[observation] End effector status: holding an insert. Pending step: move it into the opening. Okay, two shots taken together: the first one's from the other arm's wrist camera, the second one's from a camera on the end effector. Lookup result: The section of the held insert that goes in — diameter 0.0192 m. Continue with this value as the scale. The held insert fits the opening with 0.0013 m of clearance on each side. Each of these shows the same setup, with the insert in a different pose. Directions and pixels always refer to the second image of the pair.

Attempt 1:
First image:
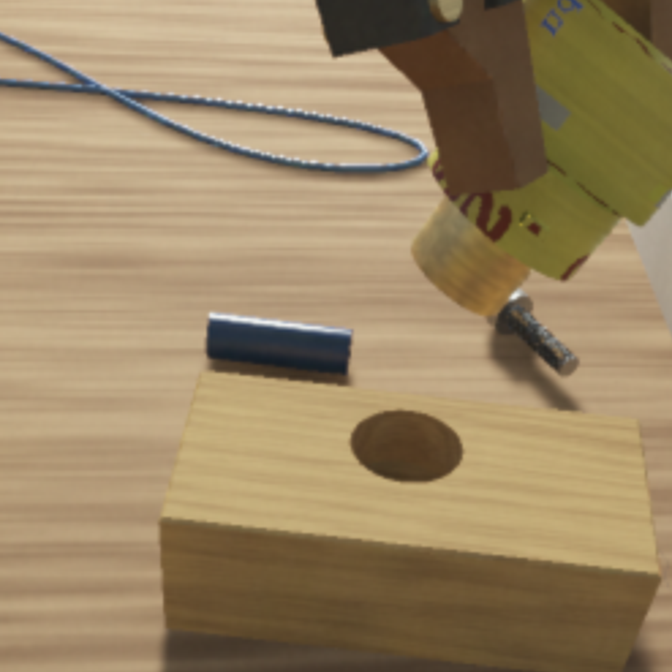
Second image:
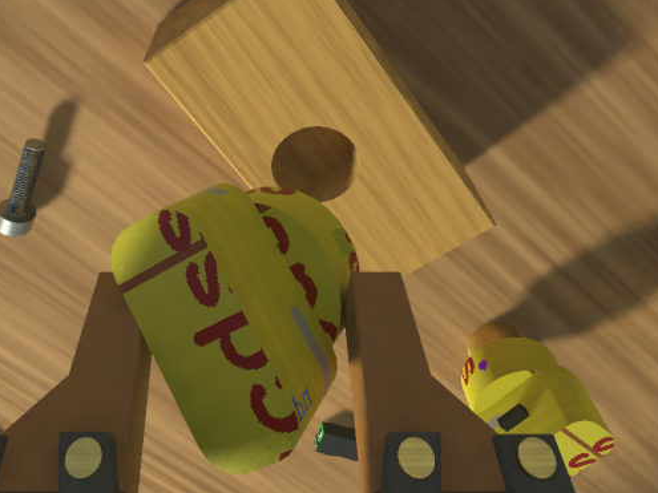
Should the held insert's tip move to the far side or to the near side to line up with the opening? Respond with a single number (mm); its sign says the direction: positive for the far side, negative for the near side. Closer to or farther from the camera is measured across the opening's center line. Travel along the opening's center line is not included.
+1
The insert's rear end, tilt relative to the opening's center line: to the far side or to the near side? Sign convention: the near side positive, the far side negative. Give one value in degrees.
+23

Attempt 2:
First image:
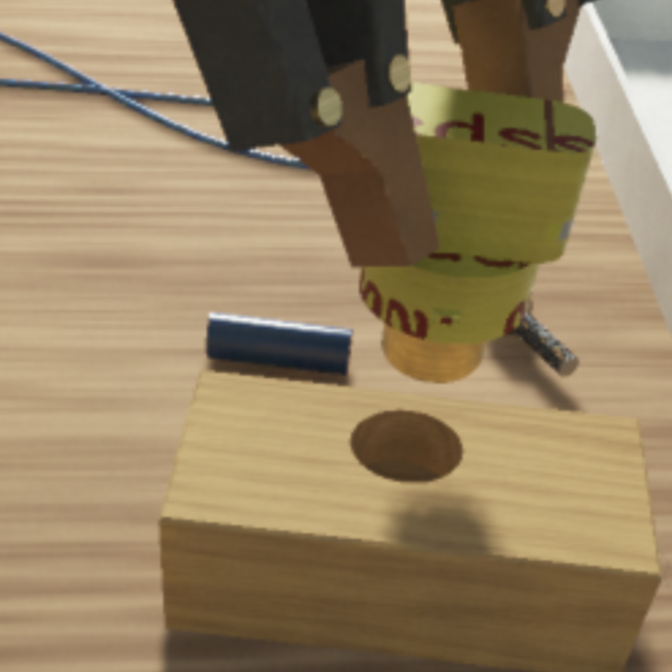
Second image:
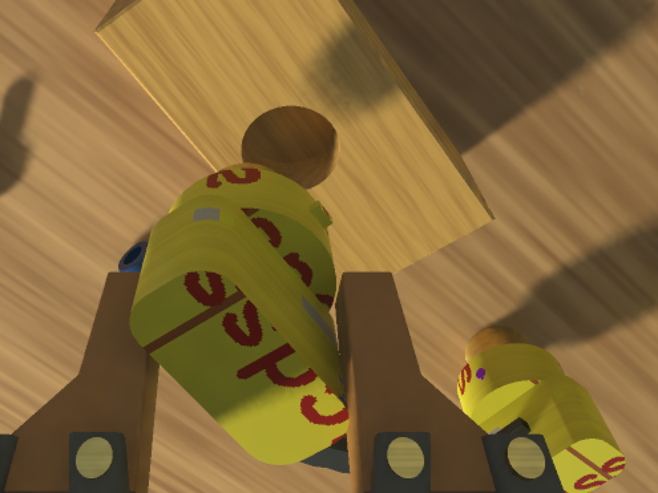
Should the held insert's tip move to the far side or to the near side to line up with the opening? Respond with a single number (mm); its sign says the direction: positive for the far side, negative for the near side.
-4
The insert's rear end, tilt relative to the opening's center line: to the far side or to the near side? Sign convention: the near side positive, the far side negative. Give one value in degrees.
+2

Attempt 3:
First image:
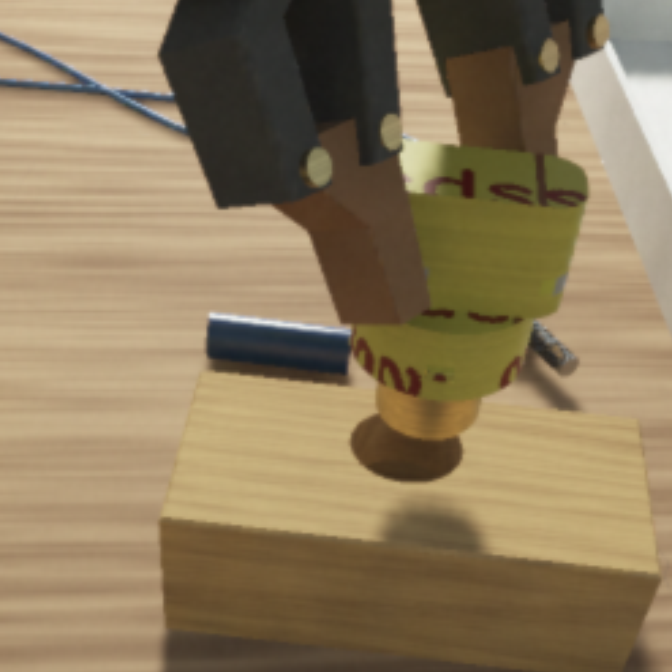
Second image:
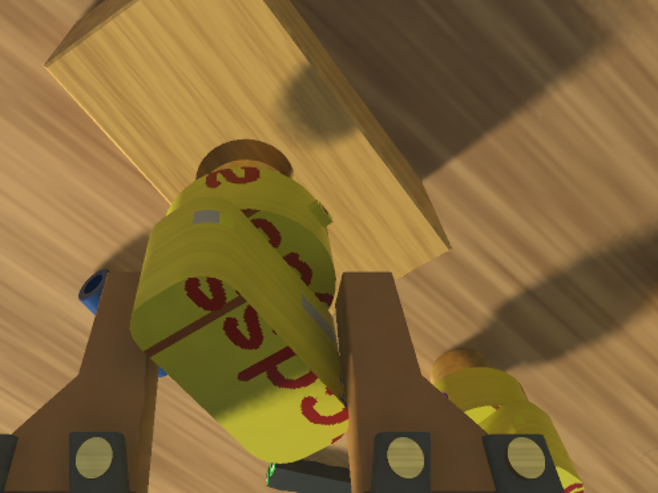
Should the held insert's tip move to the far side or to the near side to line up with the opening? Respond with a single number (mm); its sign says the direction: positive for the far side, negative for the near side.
+3
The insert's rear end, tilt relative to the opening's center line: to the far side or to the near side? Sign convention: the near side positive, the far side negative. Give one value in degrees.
0

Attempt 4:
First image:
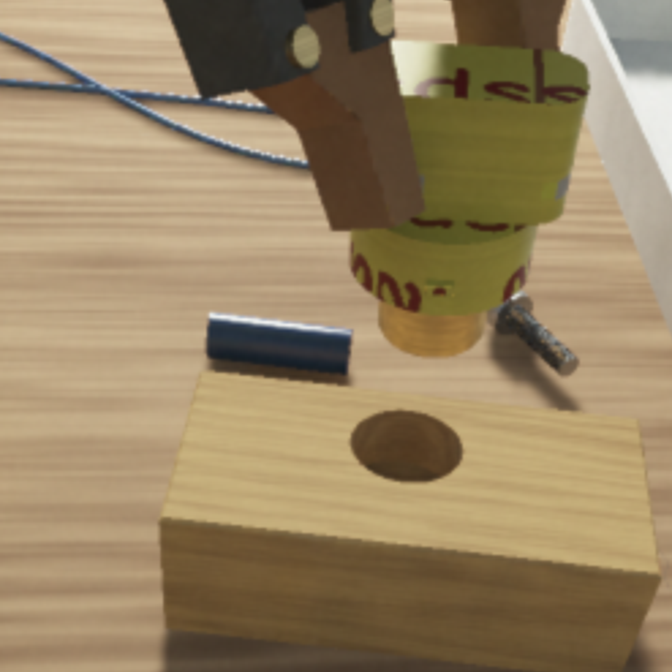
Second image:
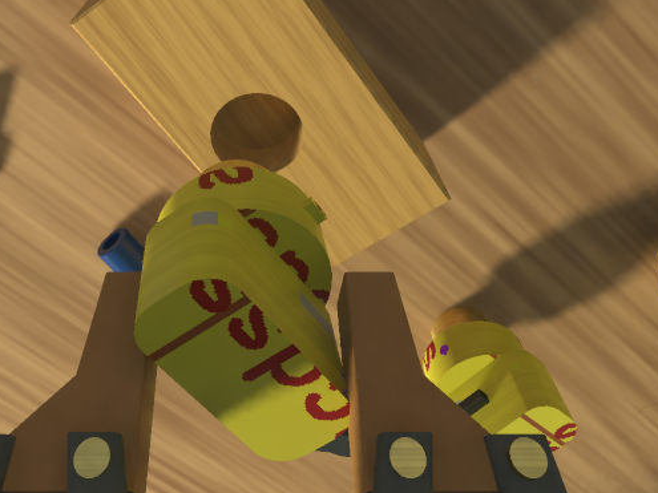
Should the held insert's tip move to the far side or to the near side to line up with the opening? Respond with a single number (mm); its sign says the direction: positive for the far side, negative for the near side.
-2
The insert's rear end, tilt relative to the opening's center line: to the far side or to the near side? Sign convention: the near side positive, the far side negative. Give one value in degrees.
0

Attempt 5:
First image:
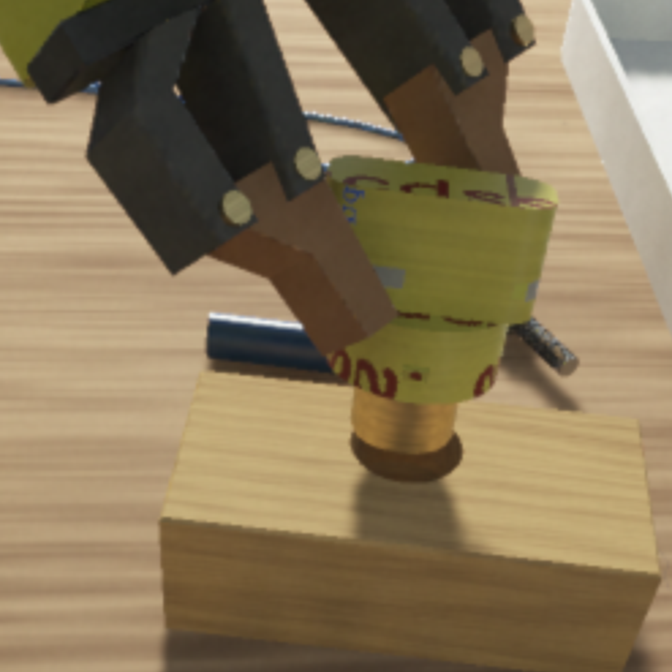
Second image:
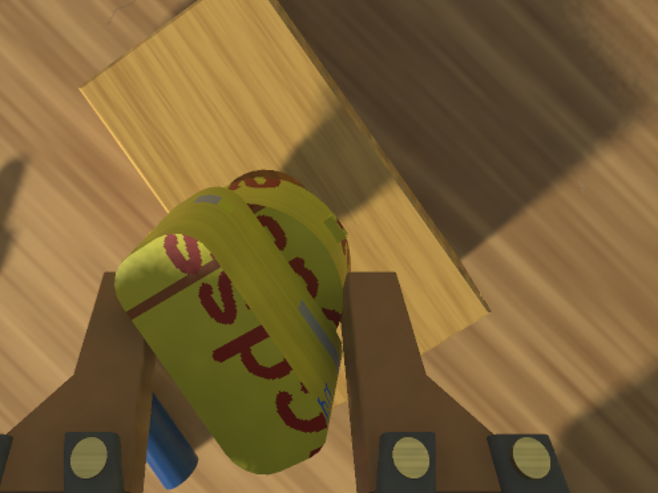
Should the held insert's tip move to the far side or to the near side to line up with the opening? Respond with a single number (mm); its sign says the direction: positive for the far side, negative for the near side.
+1
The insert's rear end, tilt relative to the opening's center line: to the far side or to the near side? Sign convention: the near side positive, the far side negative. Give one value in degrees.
-6
